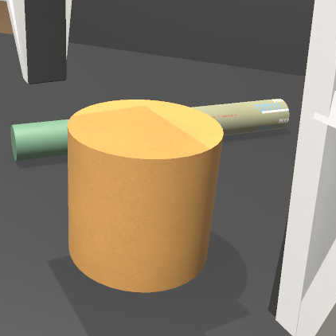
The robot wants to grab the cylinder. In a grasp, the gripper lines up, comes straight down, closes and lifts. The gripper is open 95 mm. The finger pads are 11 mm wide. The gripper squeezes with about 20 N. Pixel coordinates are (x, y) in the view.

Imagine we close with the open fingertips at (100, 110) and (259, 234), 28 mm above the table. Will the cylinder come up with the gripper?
Yes
